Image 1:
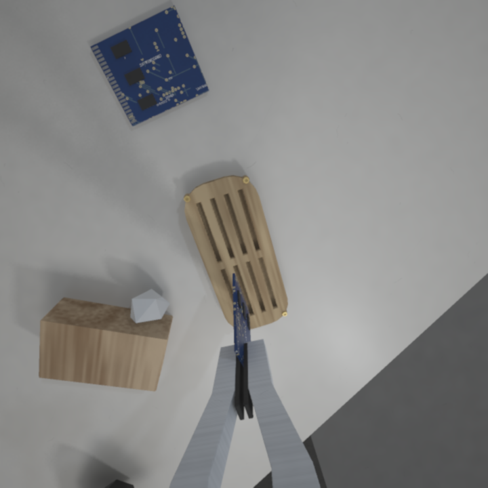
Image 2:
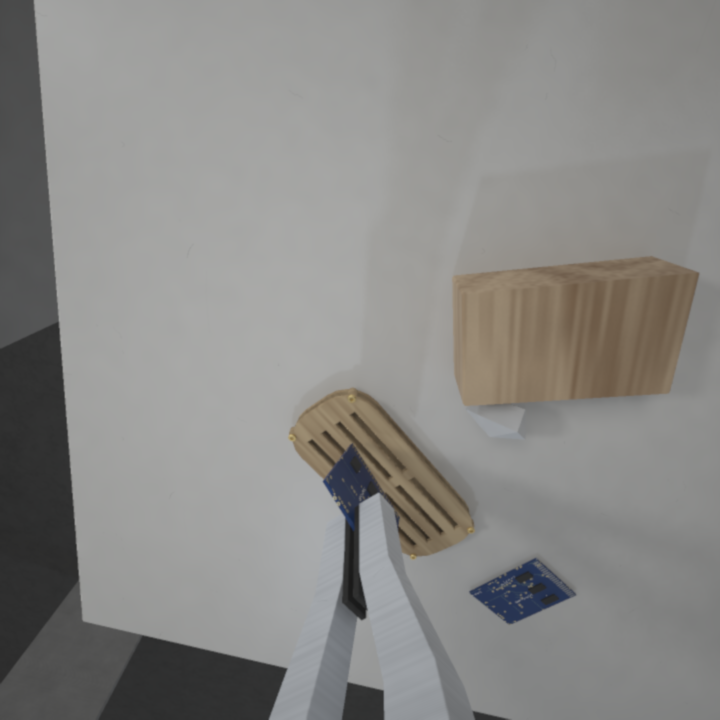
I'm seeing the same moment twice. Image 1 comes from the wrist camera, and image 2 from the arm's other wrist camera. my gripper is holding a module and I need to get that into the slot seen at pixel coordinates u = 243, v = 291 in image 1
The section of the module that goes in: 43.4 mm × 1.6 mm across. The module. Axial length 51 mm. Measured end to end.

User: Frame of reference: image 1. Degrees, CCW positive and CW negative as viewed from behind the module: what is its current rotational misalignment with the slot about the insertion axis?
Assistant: -2°

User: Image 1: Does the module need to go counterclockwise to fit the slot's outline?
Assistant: Yes

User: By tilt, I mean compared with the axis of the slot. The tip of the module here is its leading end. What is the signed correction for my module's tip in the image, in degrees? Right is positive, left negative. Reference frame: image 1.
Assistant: -5°

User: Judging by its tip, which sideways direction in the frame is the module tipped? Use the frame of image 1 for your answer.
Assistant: Right

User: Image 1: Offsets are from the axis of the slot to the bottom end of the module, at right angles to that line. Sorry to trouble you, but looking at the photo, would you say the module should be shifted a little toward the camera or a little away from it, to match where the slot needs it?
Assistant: away

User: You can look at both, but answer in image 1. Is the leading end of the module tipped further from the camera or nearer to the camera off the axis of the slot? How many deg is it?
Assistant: nearer, 23 degrees

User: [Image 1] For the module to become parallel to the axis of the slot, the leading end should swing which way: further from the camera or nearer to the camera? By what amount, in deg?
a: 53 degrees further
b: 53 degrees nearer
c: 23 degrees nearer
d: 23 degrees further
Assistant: d

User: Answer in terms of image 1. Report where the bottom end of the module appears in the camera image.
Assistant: [241, 292]

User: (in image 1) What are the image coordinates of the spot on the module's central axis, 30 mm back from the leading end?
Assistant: [243, 332]

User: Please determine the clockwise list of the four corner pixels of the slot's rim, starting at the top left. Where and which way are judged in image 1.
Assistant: [233, 266], [237, 265], [254, 314], [250, 315]

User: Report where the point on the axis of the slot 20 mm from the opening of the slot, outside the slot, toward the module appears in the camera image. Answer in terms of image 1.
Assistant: [246, 306]

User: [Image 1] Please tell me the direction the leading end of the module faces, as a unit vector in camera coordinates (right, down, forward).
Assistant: [-0.05, -0.69, 0.72]

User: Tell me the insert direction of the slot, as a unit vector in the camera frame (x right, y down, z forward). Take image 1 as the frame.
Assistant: [-0.09, -0.35, 0.93]

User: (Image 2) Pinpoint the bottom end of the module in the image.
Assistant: [374, 480]

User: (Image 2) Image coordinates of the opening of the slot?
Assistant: [365, 452]

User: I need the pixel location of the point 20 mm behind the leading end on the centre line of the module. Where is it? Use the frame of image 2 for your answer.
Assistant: [368, 496]

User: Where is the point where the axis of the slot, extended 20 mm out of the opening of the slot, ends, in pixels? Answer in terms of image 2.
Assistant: [362, 479]

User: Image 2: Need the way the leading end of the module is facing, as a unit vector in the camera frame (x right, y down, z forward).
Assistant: [0.18, -0.06, 0.98]

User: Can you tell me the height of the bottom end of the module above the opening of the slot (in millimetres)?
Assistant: 14 mm

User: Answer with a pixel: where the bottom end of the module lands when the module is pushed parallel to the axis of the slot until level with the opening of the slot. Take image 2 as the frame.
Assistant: [375, 461]

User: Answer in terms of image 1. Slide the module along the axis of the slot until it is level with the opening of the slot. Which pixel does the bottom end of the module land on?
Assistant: [239, 282]

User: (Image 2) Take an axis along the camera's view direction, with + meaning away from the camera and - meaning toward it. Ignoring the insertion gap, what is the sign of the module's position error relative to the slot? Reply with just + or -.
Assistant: +

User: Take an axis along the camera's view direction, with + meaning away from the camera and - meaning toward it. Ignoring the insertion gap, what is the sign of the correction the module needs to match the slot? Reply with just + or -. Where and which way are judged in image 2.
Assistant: -

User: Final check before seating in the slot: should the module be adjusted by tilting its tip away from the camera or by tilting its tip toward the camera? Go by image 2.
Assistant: It should be adjusted by tilting its tip 22° toward the camera.

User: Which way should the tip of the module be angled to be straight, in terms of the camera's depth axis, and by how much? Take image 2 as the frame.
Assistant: Toward the camera, 22°

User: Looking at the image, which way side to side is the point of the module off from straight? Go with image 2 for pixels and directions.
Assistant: Right
